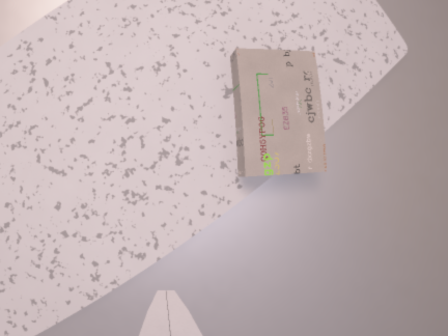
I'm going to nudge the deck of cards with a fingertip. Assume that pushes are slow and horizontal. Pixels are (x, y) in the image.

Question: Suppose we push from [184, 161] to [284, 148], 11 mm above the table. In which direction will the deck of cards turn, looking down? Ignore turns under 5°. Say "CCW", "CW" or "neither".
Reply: CCW
